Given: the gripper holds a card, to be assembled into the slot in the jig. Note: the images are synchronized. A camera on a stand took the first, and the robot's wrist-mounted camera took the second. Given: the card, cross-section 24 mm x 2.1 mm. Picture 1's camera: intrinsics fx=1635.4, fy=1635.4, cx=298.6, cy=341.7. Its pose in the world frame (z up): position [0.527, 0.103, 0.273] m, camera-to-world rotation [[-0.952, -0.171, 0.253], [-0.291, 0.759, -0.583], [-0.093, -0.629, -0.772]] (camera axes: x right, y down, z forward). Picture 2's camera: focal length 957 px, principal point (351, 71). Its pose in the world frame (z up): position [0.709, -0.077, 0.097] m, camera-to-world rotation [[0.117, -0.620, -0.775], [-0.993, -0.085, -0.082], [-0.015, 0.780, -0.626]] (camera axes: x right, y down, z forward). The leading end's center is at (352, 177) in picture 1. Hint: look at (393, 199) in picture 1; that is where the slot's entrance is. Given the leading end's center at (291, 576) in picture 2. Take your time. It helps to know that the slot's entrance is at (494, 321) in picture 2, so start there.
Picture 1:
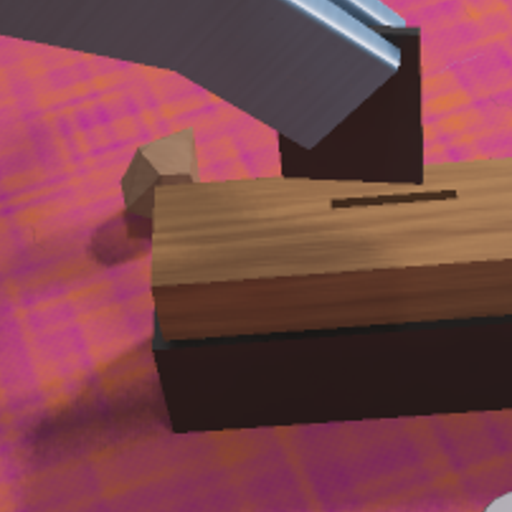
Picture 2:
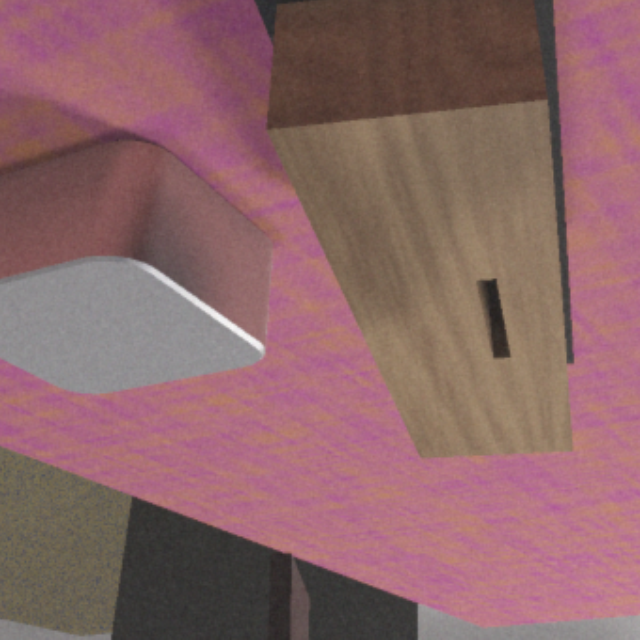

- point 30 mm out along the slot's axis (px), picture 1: (385, 82)
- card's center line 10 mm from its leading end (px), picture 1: (349, 133)
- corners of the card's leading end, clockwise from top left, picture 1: (284, 170), (423, 177), (422, 185), (282, 178)
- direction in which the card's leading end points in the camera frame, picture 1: [0.07, 0.65, 0.75]
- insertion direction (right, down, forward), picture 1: [0.09, 0.63, 0.77]
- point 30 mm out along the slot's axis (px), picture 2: (516, 579)
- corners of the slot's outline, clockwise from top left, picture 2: (475, 280), (496, 278), (511, 357), (493, 358)
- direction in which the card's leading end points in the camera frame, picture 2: [-0.02, -0.79, 0.61]
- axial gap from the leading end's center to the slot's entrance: 30.4 mm
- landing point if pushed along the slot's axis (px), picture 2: (304, 312)
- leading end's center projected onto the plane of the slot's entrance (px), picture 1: (363, 294)
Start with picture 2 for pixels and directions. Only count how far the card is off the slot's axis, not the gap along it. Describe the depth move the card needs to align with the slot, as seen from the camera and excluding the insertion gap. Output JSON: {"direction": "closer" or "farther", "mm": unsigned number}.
{"direction": "farther", "mm": 3.2}
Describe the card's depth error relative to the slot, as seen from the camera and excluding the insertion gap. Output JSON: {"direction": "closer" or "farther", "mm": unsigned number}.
{"direction": "closer", "mm": 3.2}
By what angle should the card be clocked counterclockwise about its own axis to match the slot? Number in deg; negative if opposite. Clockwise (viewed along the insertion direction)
9.5
